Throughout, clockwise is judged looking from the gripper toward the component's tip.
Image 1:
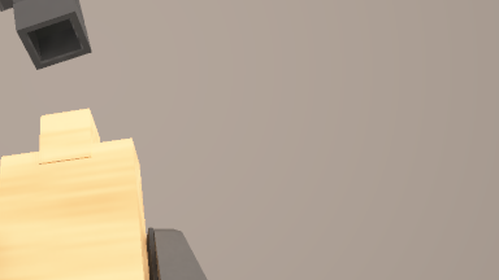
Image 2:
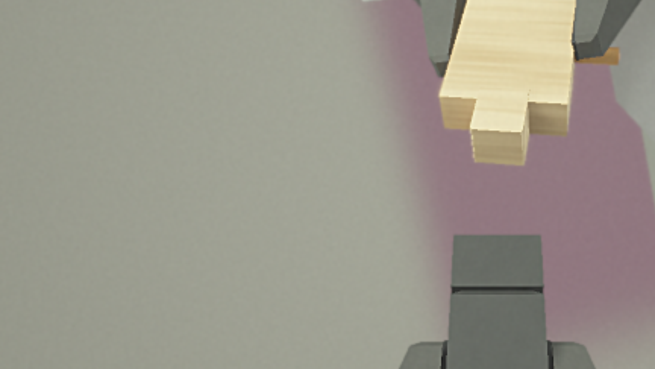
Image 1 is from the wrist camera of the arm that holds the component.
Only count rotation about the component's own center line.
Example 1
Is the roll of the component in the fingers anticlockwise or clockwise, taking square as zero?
anticlockwise

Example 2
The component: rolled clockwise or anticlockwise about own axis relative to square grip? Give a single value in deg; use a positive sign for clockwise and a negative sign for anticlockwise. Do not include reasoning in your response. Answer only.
-14
